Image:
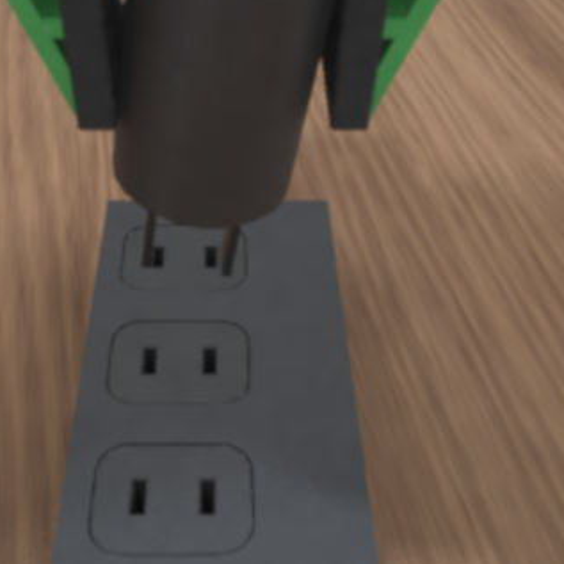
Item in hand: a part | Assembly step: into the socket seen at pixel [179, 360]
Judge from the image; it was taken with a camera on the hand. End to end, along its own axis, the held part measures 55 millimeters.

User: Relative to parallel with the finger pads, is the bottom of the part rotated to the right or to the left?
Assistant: Left

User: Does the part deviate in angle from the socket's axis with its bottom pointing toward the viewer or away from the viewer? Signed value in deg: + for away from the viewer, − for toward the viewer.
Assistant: +1

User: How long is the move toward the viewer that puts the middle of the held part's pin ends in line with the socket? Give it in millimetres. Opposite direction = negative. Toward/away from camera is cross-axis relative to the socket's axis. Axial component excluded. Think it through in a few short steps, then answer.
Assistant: Bottom at (186, 260), socket at (179, 360)
Gap along the axis ≈ 45.2 mm
Pushed straight in, it lands at (192, 433)
Its miss has a component of 73.9 px toward the viewer
Scale that way ≈ 3.81 px/mm
Offset = 73.9 / 3.81 = 19.4 mm
So: -19.4

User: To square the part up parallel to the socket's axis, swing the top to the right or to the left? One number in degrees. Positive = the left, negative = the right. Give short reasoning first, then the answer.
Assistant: Bottom at (186, 260)
30 mm back along its center line: (211, 99)
If it were straight, that would be at (180, 96)
The difference has a component of 31.4 px to the right
At about 7.29 px/mm, that's 31.4 / 7.29 = 4.3 mm
Its top leans asin(4.3 / 30) = 8° that way, so its bottom points to the left
So: +8

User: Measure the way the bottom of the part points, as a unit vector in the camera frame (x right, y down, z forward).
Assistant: [-0.14, 0.72, 0.68]

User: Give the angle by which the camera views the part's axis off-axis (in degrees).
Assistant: 48
